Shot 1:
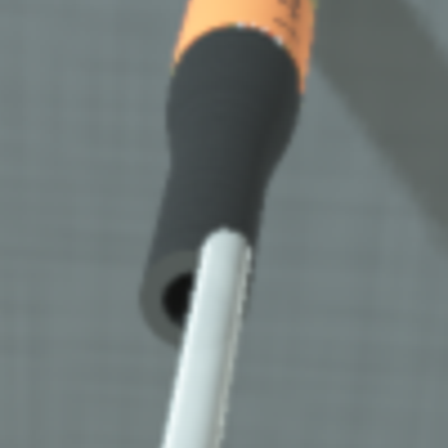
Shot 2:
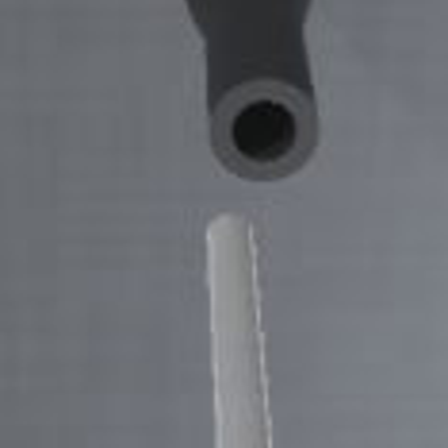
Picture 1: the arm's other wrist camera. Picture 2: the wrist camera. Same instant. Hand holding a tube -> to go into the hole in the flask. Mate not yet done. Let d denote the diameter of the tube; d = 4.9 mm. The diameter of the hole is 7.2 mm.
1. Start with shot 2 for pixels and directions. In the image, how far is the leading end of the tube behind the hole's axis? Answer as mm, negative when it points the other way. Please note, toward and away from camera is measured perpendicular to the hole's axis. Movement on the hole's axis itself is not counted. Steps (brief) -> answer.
Shot 2: leading end at (230, 234), hole at (264, 131)
Shot 1: leading end at (227, 253), hole at (193, 301)
Let g be the gap along the axis, d the offset away from shot 2's camera, and s the offset to the right in shot 2
s ≈ -4.7 mm
In shot 2 it looks 10.7 mm out along the axis: 0.37 g + 0.93 d + 0.03 s = 10.7
In shot 1 it looks -5.5 mm out along the axis: 0.46 g - 0.86 d + 0.21 s = -5.5
Solving: g = 6.9 mm, d = 8.9 mm
Answer: 8.9
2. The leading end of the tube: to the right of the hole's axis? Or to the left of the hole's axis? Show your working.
Leading end at (230, 234), hole at (264, 131)
Gap along the axis ≈ 6.8 mm
Pushed straight in, it lands at (228, 209)
Its miss has a component of 42.4 px to the left
Scale that way ≈ 9.05 px/mm
Offset = 42.4 / 9.05 = 4.7 mm
Answer: Left
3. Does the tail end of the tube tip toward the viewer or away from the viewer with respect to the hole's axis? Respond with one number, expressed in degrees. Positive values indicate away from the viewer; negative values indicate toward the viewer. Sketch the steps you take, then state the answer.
If it were straight, the tube would be seen about 25° from end-on
It's seen about 25° from end-on
Its tail end leans 25 - 25 = 0°
Answer: 0
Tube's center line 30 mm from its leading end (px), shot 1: (201, 395)
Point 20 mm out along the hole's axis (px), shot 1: (175, 391)
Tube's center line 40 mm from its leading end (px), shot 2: (242, 415)
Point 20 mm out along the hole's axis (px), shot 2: (272, 204)
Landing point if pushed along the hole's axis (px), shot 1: (232, 224)
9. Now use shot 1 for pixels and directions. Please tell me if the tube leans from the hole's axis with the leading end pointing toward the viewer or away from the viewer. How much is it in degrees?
0 deg
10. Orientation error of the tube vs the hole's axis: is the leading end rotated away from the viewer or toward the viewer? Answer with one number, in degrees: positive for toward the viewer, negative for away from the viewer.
0
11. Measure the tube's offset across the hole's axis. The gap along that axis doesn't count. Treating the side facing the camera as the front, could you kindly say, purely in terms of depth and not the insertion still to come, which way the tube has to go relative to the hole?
Toward the back
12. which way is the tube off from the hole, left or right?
right
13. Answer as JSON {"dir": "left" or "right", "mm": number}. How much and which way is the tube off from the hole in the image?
{"dir": "right", "mm": 2.6}
